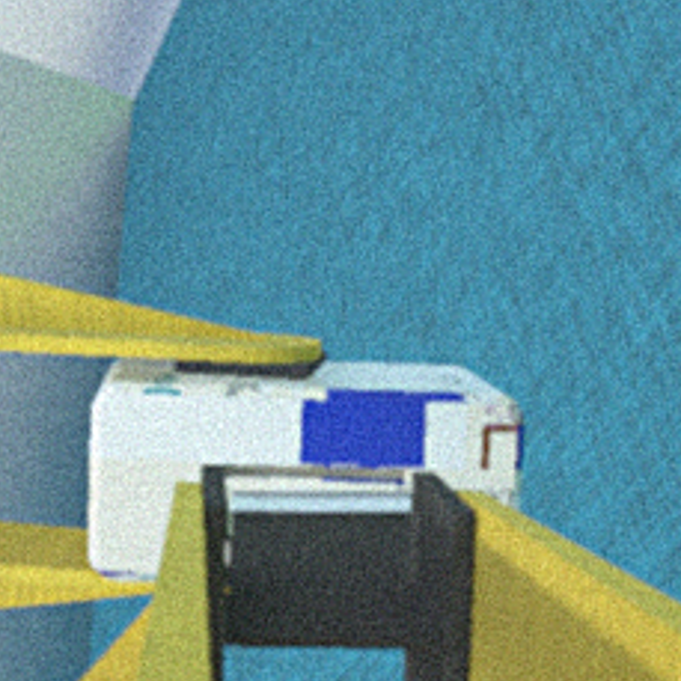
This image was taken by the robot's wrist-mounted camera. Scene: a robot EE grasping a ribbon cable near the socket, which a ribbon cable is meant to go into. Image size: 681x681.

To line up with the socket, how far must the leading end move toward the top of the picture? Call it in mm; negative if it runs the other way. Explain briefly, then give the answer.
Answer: Leading end at [334, 495], socket at [314, 473]
Gap along the axis ≈ 25.7 mm
Pushed straight in, it lands at [316, 456]
Its miss has a component of 17.2 px toward the top of the picture
Scale that way ≈ 6.97 px/mm
Offset = 17.2 / 6.97 = 2.5 mm
Final answer: -2.5
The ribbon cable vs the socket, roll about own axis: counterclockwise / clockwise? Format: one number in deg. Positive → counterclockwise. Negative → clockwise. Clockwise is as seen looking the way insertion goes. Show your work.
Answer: Across its leading end, its midline runs from [232, 494] to [437, 495]
Matched to the socket, that would run from [232, 491] to [437, 499]
So it's rolled about 2° counterclockwise
Final answer: 2
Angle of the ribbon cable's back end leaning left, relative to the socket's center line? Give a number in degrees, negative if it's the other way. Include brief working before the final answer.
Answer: Leading end at [334, 495]
50 mm back along its center line: [370, 621]
If it were straight, that would be at [391, 617]
The difference has a component of 21.0 px left
At about 11.53 px/mm, that's 21.0 / 11.53 = 1.8 mm
Its back end leans asin(1.8 / 50) = 2° that way, so its leading end points right
Final answer: 2
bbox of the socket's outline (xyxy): [223, 464, 405, 482]
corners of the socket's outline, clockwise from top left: [223, 464], [405, 470], [405, 482], [223, 476]
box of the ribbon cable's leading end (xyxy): [232, 490, 437, 500]
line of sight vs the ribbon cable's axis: 13 degrees
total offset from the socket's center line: 2.5 mm
